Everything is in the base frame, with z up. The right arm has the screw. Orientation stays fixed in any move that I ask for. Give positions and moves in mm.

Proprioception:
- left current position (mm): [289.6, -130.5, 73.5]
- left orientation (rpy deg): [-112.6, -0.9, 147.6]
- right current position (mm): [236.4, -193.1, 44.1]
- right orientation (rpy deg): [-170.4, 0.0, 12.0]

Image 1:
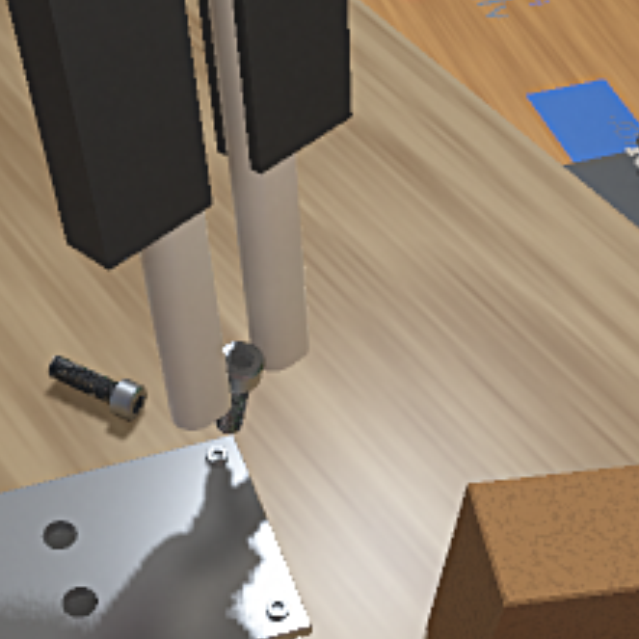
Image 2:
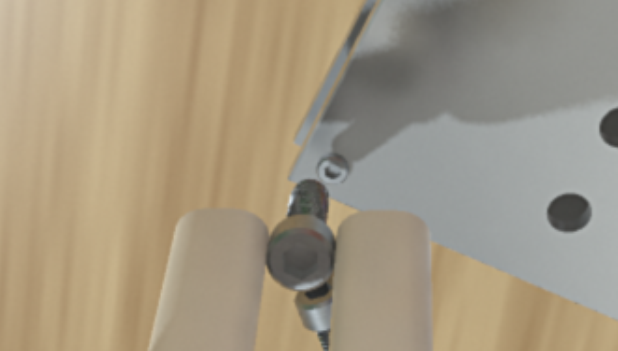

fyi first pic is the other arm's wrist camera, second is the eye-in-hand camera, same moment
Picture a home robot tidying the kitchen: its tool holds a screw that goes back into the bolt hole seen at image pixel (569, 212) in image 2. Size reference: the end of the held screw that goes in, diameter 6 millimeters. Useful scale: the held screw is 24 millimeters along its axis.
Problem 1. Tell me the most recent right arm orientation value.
[-170.4, 0.0, 12.0]
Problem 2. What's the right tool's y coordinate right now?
-193.1 mm
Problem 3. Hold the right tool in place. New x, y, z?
[236.4, -193.1, 44.1]
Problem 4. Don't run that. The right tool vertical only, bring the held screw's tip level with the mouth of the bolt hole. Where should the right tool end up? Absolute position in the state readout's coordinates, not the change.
[236.4, -193.1, 33.9]
